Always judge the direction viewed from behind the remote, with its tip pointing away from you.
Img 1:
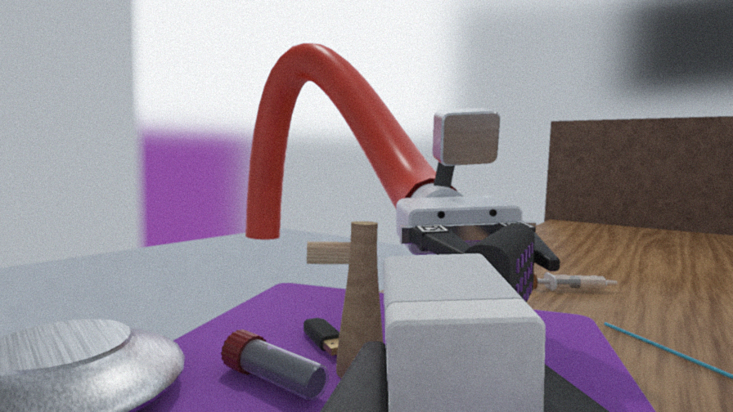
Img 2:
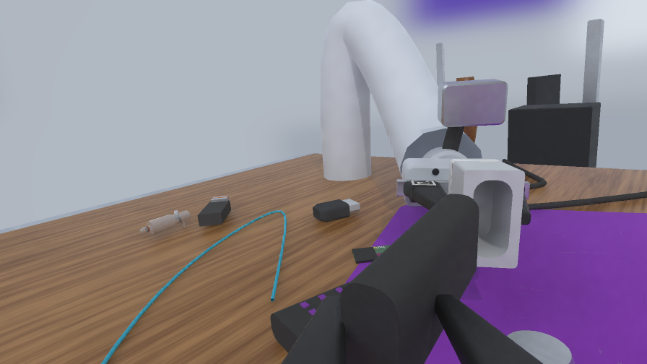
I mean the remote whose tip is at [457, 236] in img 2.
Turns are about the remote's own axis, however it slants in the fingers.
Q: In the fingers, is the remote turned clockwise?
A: no
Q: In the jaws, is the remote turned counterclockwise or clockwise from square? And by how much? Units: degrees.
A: counterclockwise, 2 degrees
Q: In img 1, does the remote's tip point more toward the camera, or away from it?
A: toward
